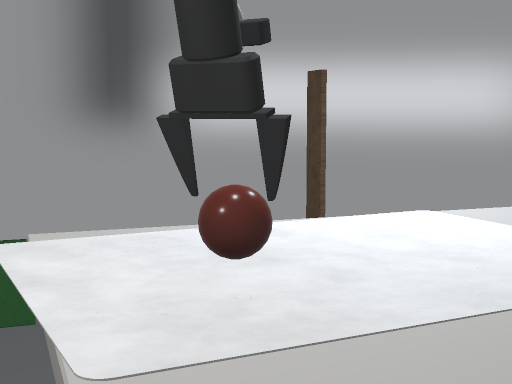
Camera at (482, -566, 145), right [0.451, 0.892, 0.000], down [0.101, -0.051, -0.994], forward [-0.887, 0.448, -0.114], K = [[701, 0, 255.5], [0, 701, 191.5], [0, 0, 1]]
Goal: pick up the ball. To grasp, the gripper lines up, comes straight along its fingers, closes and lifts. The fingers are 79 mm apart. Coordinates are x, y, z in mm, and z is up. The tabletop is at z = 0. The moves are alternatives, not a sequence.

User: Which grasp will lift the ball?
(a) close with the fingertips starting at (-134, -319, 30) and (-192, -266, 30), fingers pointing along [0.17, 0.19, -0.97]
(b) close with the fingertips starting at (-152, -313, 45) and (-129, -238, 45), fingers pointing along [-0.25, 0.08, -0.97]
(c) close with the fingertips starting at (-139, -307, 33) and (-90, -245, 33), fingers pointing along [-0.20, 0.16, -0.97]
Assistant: (b)
